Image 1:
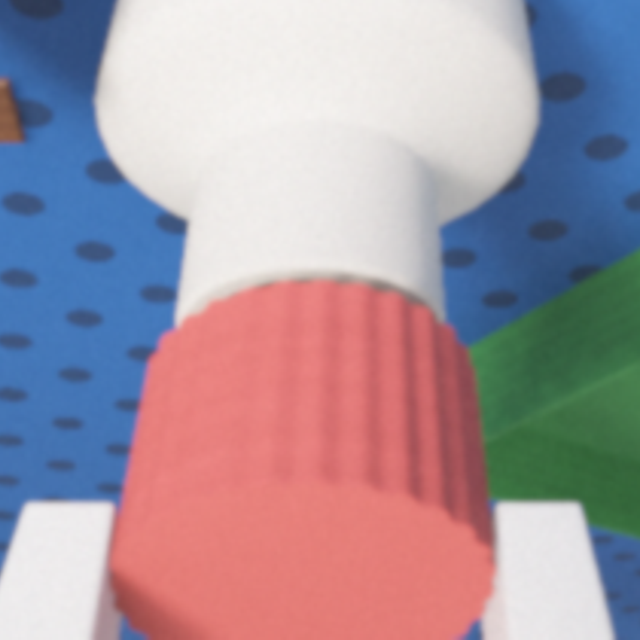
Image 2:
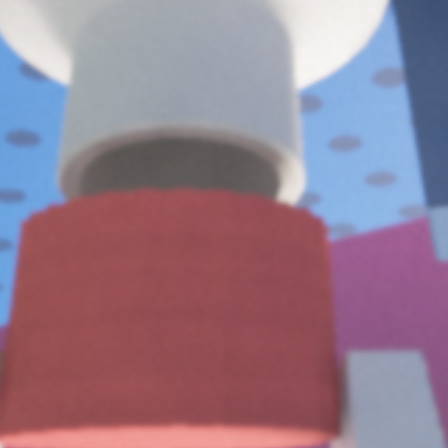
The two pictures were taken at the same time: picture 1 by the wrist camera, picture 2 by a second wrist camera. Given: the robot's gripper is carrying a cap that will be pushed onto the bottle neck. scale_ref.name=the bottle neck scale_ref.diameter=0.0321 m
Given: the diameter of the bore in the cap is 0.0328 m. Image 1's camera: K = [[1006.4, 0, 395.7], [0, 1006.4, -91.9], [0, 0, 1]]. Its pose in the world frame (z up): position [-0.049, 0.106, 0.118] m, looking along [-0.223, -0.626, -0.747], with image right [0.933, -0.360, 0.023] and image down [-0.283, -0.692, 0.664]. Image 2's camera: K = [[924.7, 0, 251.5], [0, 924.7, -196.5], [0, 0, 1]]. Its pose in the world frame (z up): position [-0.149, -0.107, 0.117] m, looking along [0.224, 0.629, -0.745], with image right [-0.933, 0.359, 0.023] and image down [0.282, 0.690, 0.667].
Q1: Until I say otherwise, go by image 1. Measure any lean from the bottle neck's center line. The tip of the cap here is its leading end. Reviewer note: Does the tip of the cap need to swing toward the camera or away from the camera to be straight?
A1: The tip needs to swing 10.4° toward the camera.
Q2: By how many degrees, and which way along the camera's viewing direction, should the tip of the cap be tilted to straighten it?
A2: 10.4° toward the camera
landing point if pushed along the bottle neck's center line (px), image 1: (314, 337)
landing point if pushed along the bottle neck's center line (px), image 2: (177, 184)
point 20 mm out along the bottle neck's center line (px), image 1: (303, 520)
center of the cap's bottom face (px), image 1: (312, 388)
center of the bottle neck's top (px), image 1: (311, 333)
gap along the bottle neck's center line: 6 mm
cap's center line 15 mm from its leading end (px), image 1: (307, 522)
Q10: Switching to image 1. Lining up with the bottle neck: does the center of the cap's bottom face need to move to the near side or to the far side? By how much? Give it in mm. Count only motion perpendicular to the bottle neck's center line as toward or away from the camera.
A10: 1 mm to the near side
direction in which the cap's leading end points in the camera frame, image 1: [-0.03, -0.52, 0.85]
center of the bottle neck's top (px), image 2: (180, 188)
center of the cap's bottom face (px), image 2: (175, 232)
